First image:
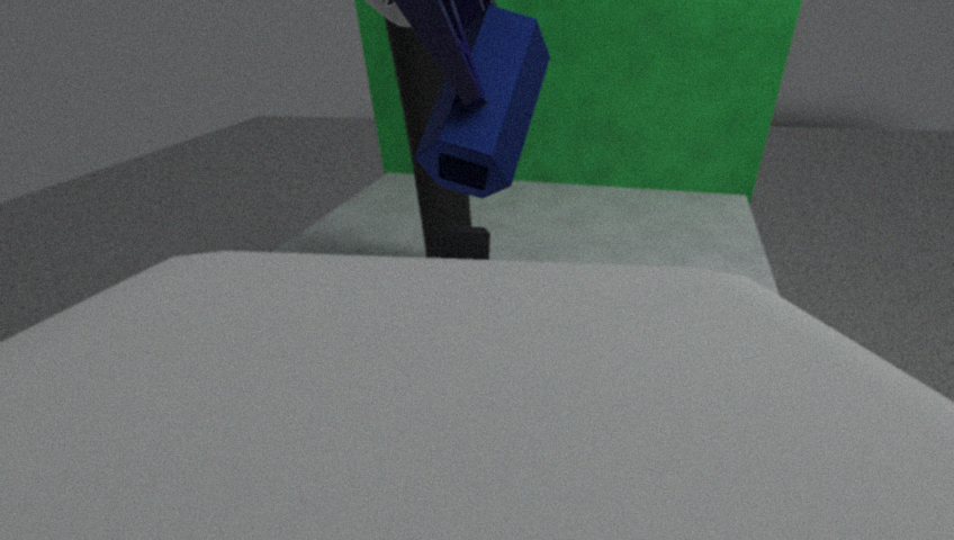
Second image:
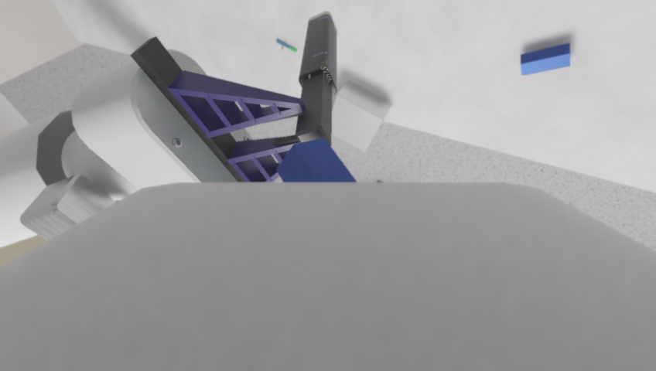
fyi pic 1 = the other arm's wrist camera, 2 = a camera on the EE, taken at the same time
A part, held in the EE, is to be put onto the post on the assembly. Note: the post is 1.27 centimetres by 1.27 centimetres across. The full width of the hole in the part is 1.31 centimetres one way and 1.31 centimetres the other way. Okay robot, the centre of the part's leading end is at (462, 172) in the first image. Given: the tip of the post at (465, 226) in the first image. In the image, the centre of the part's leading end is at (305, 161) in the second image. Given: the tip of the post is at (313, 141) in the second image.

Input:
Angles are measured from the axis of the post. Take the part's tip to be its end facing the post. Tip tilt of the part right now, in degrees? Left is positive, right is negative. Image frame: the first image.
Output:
+15°
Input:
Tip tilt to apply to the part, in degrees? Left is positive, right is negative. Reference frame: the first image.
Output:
-15°
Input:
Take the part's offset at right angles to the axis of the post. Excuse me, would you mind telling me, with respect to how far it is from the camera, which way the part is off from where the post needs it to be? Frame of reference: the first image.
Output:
Too near the camera
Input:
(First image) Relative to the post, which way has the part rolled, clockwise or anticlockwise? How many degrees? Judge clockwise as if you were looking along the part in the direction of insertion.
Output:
1° clockwise
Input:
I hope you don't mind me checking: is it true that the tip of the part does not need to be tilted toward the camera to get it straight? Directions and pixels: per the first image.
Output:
Yes
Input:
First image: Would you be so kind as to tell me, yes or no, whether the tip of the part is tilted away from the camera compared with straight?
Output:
No
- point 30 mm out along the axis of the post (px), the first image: (469, 110)
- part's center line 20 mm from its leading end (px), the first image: (483, 111)
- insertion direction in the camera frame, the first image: [-0.04, 0.99, 0.12]
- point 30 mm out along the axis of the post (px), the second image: (309, 191)
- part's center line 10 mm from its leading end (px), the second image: (316, 178)
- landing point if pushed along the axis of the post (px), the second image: (308, 140)
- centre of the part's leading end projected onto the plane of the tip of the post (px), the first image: (460, 226)
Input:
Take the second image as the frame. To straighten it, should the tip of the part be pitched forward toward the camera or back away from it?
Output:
The tip should be pitched back away from the camera.
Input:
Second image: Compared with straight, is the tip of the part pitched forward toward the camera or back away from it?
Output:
The tip is pitched forward toward the camera.
